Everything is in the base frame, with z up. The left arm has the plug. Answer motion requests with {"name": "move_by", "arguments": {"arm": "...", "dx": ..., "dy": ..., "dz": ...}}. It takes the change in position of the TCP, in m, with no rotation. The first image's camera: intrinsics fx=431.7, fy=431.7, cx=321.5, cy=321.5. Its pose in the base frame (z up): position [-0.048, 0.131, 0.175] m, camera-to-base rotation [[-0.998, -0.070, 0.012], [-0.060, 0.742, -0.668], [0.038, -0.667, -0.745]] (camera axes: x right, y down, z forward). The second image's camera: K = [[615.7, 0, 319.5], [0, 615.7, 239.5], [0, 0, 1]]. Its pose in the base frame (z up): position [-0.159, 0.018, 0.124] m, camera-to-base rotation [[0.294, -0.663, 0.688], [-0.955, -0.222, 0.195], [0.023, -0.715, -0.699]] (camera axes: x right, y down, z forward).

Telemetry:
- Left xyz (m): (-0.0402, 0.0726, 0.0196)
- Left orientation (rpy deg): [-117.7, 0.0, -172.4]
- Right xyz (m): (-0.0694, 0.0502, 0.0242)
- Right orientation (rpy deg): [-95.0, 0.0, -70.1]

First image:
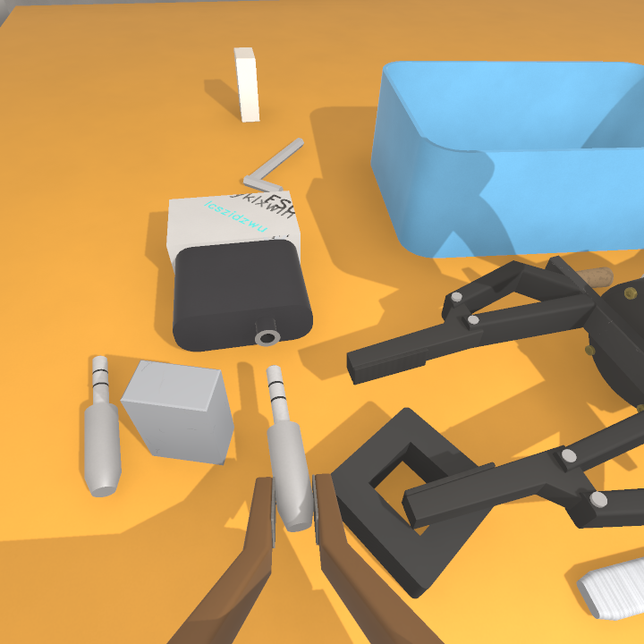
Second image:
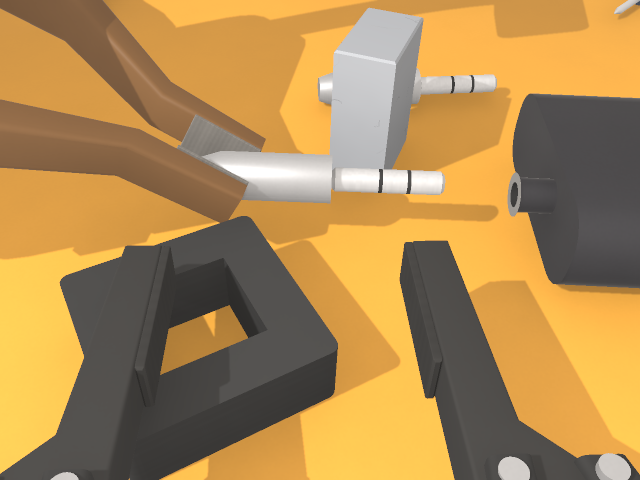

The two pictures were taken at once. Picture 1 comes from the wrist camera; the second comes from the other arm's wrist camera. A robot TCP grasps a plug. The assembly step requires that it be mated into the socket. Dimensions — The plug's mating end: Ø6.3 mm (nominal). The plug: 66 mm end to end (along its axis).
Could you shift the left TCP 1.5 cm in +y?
{"name": "move_by", "arguments": {"arm": "left", "dx": 0.0000, "dy": 0.0150, "dz": 0.0000}}

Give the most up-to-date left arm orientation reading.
[-117.7, 0.0, -172.4]
